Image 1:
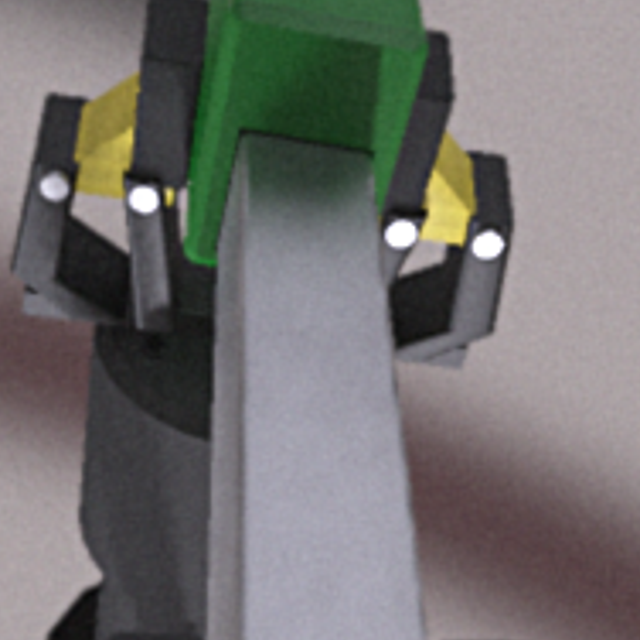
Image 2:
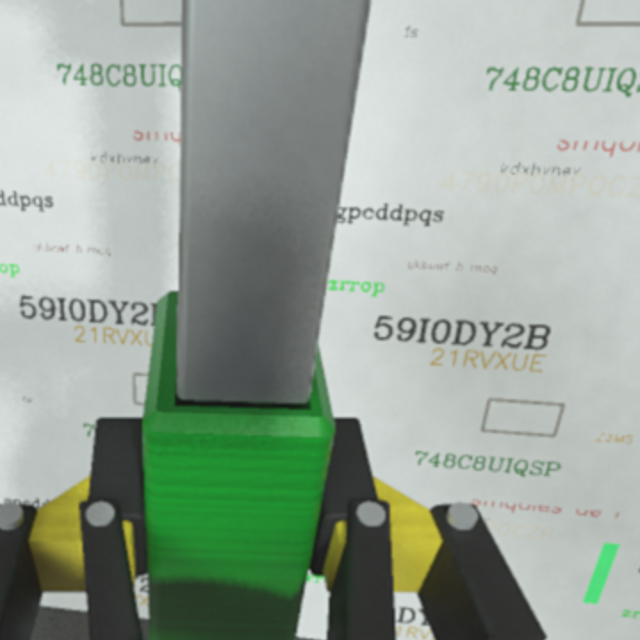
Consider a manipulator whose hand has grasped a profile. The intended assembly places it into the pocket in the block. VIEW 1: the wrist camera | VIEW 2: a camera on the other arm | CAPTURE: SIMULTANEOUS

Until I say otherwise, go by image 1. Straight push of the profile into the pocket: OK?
Yes. It's lined up and straight, so slide it straight in.
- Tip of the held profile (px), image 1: [292, 206]
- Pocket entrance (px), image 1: [292, 202]
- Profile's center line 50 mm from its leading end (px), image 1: [300, 408]
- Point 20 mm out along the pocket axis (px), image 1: [294, 274]
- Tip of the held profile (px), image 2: [241, 363]
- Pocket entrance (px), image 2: [240, 369]
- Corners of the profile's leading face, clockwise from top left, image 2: [181, 328], [298, 332], [310, 403], [176, 399]
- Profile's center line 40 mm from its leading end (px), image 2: [262, 97]
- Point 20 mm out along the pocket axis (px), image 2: [249, 253]
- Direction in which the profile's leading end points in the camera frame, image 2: [-0.01, 0.77, 0.63]
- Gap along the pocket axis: 1.1 mm
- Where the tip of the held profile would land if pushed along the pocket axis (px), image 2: [241, 369]
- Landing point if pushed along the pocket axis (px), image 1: [292, 202]
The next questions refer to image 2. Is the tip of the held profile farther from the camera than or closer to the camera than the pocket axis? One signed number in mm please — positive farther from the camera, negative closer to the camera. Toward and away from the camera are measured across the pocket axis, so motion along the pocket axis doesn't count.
0.0
